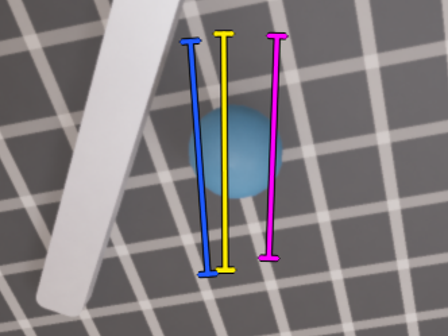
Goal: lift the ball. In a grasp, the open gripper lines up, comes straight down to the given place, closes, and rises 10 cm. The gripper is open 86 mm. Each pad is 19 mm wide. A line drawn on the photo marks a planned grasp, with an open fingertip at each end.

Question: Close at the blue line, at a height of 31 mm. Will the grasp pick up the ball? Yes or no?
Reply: No
